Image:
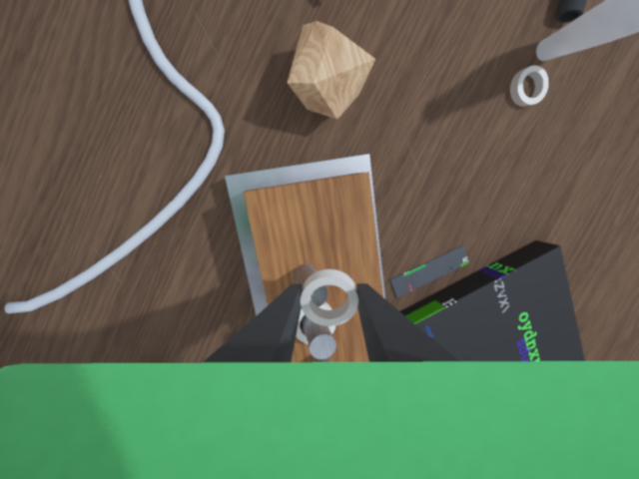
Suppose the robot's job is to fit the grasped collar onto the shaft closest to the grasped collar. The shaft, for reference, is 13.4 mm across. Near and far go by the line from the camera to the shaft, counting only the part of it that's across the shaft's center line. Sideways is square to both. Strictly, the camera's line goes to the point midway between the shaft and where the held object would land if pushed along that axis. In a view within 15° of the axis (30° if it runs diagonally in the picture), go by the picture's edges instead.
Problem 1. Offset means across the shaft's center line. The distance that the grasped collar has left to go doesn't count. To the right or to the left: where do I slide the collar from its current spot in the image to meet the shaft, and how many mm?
To the left, 6.7 mm

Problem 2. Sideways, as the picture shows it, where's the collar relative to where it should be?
Too far right

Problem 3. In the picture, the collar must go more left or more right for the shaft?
More left

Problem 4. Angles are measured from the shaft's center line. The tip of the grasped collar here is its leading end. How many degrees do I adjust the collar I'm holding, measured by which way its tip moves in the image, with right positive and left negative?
-15°

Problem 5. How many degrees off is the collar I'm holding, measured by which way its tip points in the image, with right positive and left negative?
15°
